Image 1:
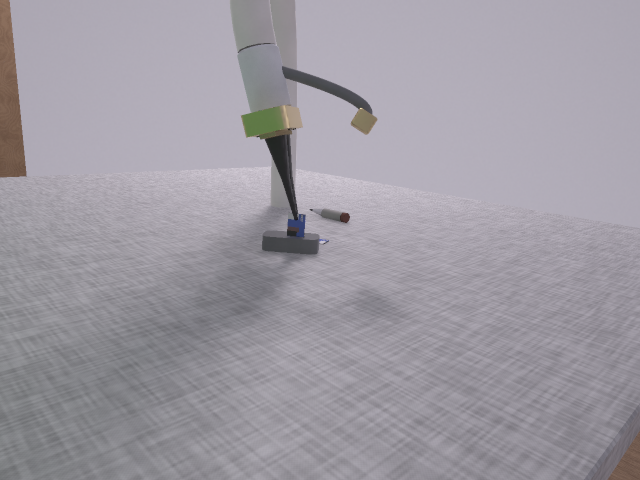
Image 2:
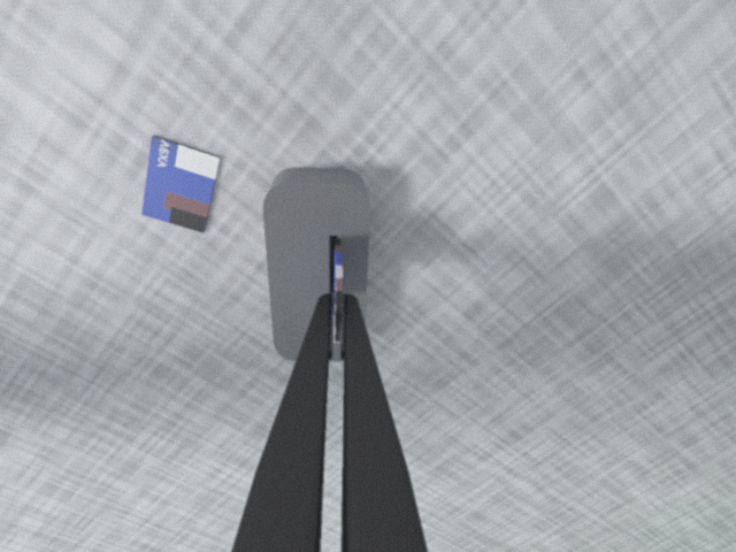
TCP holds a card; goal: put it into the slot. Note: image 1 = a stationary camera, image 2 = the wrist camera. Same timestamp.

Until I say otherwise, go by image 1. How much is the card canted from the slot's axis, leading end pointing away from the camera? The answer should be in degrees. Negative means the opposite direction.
1
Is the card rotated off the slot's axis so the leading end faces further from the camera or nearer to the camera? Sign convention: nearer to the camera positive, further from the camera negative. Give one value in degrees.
-1
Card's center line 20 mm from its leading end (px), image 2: (337,292)
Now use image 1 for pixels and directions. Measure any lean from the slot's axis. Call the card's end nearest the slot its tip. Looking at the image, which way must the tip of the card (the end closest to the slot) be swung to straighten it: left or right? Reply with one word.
right
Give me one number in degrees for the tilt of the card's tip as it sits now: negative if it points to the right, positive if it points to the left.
+2°
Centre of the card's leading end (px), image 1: (295,236)
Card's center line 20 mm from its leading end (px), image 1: (296,222)
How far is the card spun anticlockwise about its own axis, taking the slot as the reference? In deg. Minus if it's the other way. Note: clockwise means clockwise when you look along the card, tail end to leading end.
-1
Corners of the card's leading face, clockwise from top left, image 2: (335,238), (340,238), (339,295), (333,295)
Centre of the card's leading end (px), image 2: (337,267)
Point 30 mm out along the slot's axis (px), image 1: (296,215)
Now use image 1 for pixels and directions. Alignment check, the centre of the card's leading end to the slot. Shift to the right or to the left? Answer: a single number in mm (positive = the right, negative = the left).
1
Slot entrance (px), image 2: (333,265)
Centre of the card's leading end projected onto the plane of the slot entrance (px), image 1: (295,236)
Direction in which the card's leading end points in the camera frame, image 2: [-0.08, -0.45, 0.89]
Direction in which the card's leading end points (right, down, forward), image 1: [-0.09, 0.96, 0.27]
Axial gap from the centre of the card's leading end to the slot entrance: 1 mm
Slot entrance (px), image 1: (295,236)
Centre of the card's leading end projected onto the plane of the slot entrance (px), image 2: (337,267)
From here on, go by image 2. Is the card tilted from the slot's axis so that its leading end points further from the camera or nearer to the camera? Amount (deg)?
2° further
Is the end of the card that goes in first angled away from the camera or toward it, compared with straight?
away
